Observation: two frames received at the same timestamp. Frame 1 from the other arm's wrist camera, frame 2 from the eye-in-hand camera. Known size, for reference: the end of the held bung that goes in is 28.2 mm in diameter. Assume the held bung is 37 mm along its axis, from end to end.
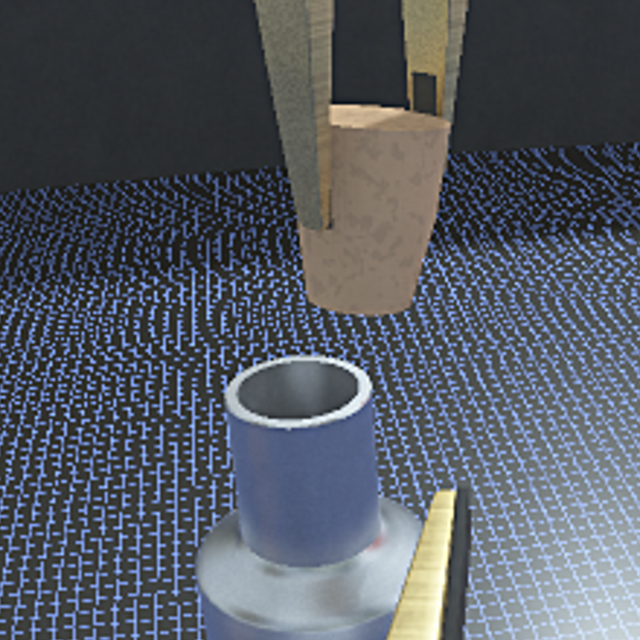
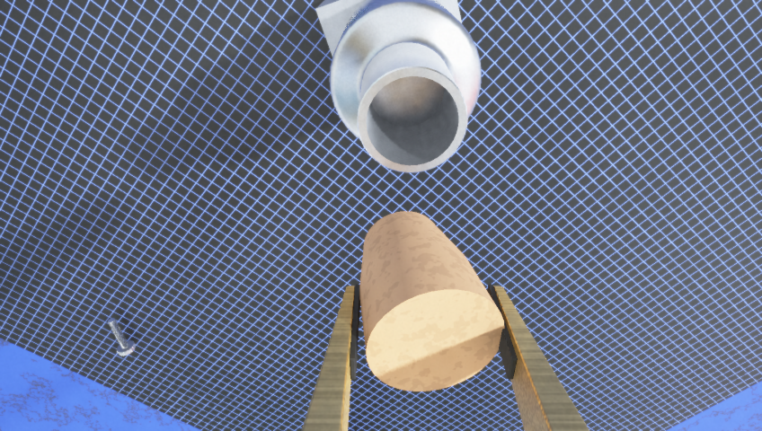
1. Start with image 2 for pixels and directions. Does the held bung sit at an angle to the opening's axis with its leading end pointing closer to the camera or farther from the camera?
Closer

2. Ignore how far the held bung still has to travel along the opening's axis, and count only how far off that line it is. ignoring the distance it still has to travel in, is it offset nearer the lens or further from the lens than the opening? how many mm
further from the lens, 23.8 mm

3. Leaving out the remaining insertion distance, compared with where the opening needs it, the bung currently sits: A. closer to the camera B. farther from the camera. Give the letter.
B

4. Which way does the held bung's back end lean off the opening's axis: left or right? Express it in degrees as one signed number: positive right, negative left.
9
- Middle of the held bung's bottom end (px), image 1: (359, 298)
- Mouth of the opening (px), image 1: (298, 388)
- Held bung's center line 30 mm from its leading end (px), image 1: (370, 153)
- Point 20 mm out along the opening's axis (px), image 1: (291, 309)
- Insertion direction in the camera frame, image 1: [-0.02, 0.91, 0.42]
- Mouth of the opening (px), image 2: (412, 123)
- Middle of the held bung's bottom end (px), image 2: (401, 244)
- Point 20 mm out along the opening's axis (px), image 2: (416, 147)
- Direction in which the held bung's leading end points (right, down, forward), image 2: [-0.16, -0.52, 0.84]
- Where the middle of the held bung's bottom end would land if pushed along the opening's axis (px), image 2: (397, 193)
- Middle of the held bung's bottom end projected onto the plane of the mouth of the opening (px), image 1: (366, 428)

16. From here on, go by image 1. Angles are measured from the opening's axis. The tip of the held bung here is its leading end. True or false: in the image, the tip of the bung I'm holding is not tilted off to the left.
False
